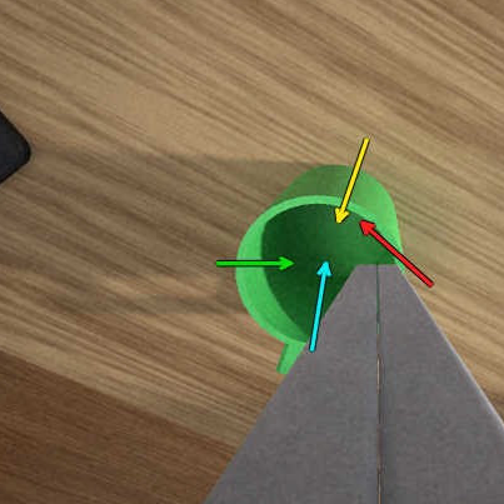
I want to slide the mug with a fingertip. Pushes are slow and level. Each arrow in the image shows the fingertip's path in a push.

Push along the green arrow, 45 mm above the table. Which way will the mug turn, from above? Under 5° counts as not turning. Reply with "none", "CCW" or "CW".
none
